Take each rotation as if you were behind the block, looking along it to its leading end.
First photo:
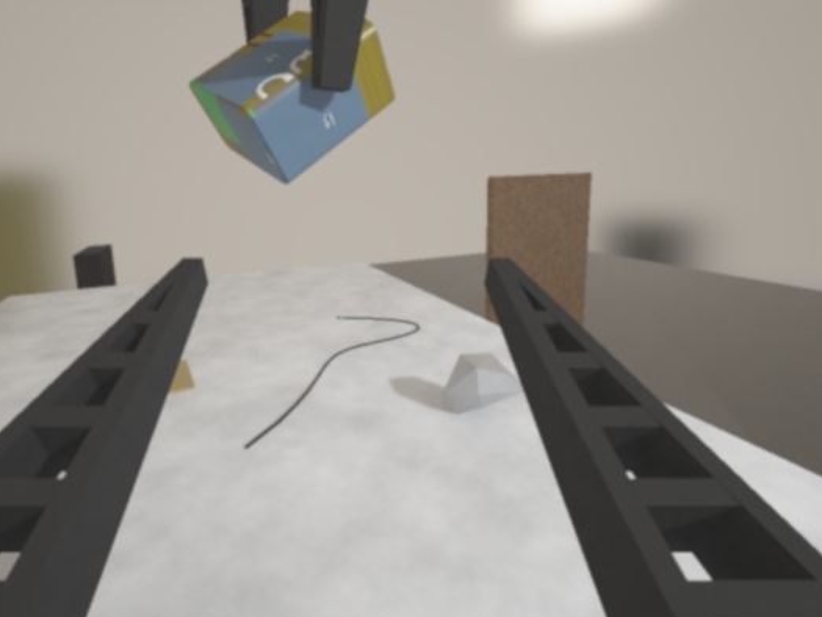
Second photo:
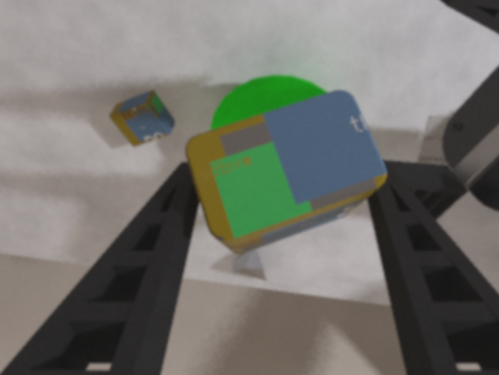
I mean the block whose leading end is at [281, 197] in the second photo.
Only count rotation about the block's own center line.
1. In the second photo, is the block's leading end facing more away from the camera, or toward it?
Away

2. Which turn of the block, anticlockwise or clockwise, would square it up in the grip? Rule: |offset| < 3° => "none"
Clockwise

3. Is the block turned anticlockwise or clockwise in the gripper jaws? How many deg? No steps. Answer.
Anticlockwise, 20°
